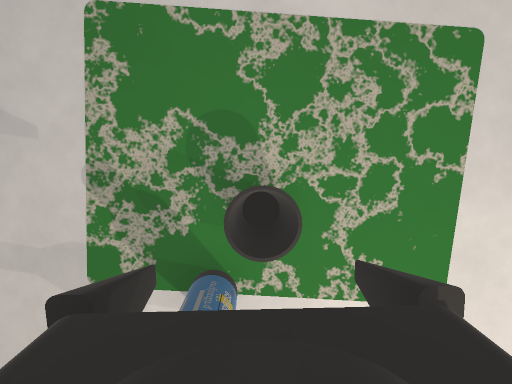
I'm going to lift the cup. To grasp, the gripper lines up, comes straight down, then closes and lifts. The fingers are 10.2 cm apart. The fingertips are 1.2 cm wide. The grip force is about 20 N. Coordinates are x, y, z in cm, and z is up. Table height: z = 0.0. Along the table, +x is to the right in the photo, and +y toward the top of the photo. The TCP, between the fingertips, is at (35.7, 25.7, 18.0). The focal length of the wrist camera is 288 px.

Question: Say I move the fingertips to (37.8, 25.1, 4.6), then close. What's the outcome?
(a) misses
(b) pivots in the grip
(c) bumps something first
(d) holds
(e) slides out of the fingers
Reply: d

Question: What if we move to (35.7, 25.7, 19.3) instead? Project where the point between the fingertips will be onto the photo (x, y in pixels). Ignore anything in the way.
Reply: (255, 284)

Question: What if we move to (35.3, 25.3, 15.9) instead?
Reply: (247, 265)
